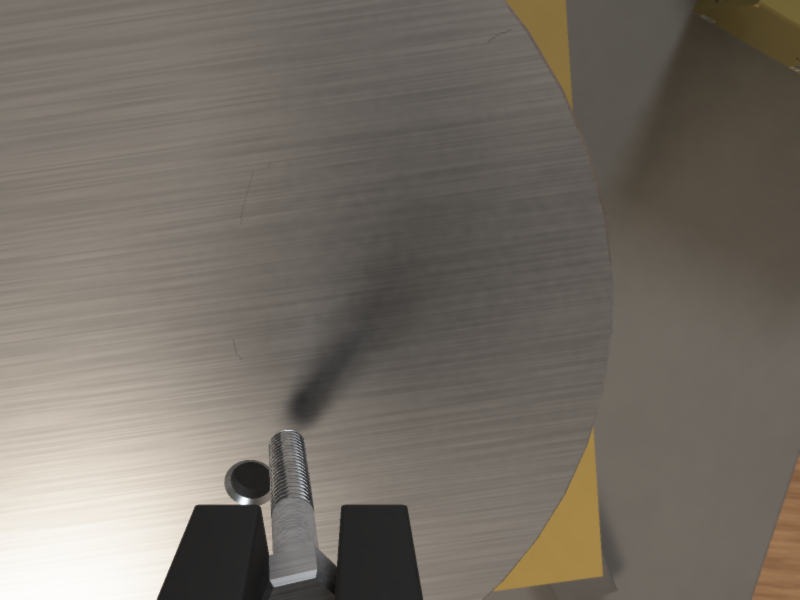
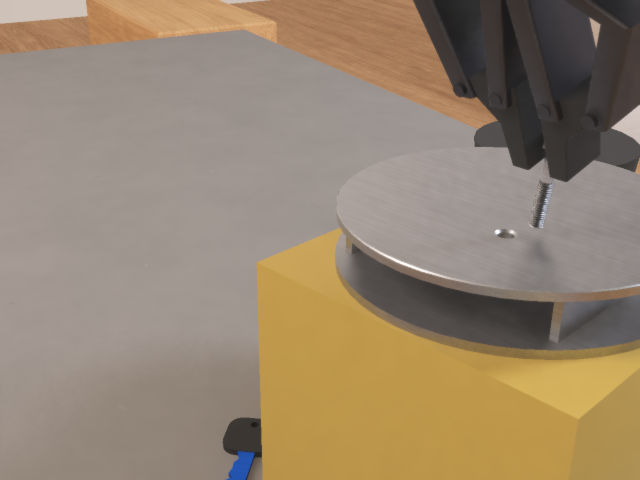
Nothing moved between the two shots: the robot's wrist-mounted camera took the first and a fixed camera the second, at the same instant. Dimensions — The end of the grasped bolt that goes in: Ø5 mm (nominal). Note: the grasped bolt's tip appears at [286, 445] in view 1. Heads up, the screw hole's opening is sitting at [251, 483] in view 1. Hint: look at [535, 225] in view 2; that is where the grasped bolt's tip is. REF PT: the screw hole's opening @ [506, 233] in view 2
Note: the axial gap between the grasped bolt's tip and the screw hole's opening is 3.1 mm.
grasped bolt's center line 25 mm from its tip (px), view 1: [296, 562]
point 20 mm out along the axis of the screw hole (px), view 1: [226, 575]
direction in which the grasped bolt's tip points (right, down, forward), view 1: [-0.18, -0.31, 0.93]
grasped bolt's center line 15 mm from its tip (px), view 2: [546, 184]
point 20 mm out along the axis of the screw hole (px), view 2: [512, 176]
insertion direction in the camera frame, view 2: [-0.01, 0.91, 0.42]
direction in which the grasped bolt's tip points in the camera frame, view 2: [-0.08, 0.85, 0.53]
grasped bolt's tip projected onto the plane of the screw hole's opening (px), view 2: [534, 233]
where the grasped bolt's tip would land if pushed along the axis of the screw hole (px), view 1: [289, 433]
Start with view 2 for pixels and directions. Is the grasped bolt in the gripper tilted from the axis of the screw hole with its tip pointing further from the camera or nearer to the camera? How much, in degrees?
further, 5°
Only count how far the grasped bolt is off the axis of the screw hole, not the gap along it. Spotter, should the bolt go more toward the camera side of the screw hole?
Yes
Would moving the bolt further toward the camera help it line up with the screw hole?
Yes
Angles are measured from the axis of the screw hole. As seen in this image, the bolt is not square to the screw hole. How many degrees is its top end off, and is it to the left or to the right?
6 degrees, to the right
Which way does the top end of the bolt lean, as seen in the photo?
Right
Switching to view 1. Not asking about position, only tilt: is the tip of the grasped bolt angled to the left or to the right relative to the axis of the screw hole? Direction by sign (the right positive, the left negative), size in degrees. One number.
-8
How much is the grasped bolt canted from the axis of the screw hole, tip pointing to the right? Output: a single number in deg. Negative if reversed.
-8
